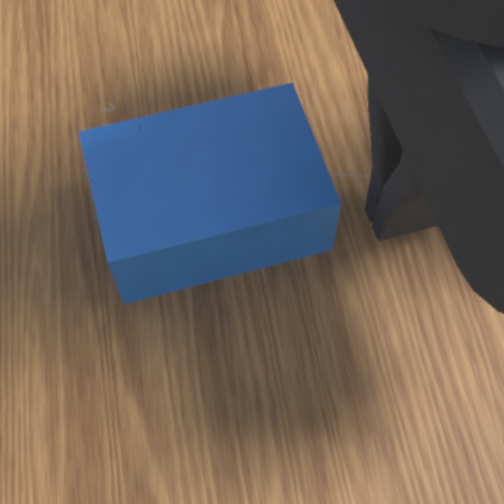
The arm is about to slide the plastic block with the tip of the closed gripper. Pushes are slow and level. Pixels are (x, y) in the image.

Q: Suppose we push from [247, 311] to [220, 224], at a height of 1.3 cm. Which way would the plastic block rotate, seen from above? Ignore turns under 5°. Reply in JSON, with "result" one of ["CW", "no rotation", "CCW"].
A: {"result": "no rotation"}
